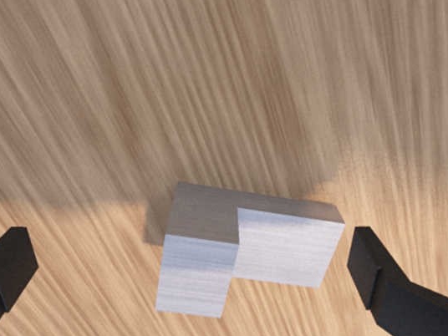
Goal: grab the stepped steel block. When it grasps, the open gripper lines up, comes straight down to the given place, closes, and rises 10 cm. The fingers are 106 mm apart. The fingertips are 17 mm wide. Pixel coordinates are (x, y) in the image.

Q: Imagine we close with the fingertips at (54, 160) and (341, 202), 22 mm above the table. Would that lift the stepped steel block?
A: No
